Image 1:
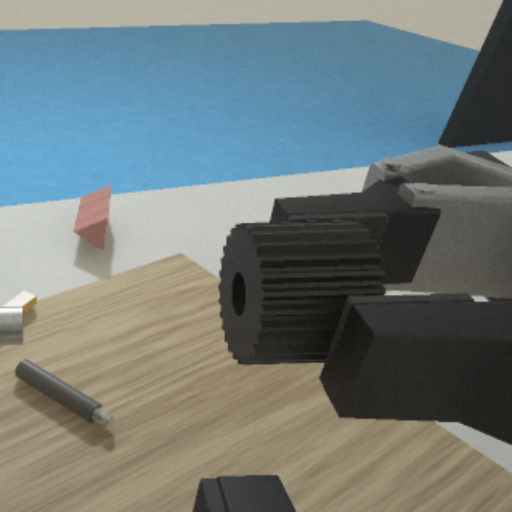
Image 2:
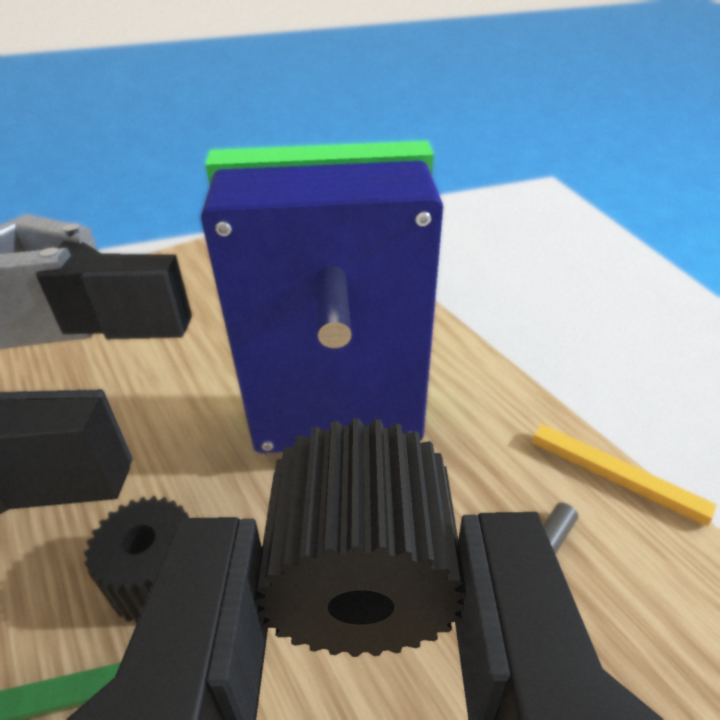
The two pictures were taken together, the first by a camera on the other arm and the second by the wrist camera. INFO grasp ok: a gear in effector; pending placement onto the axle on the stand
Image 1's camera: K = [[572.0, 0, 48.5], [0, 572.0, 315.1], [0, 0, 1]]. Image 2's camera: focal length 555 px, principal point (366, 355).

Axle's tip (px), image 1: (22, 325)
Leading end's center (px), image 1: (238, 294)
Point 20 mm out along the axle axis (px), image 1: (115, 323)
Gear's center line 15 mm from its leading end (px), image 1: (308, 292)
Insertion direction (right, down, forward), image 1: [-1.00, 0.02, -0.08]
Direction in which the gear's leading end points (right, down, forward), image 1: [-1.00, 0.03, 0.01]
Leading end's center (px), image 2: (360, 480)
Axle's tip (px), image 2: (334, 335)
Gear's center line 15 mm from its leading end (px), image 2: (360, 557)
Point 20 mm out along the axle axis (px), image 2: (338, 393)
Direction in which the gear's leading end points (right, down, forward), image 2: [-0.01, -0.61, 0.79]
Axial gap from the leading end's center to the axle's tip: 46.9 mm
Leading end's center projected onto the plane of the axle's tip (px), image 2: (346, 318)
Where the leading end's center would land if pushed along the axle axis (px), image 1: (21, 297)
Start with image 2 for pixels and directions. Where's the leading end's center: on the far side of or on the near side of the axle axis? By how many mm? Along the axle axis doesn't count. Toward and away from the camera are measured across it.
5.0 mm to the near side
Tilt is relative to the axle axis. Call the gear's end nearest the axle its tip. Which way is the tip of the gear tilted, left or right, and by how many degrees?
Right, 4 degrees
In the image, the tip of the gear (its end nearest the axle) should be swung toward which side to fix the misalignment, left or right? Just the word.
left
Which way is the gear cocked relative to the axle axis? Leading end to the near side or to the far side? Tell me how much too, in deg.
4° to the far side
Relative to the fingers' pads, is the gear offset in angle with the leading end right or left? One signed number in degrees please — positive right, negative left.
0
